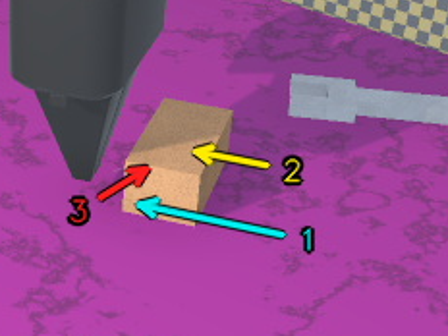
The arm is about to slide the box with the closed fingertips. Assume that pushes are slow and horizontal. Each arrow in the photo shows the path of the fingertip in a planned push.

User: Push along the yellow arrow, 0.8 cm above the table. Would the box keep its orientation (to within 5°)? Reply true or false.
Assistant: false
